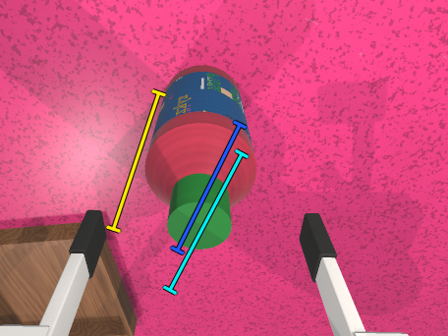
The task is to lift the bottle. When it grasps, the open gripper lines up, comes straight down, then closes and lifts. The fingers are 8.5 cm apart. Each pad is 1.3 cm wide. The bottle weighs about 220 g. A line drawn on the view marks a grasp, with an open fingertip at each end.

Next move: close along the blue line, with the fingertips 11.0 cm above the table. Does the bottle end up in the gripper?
Yes.
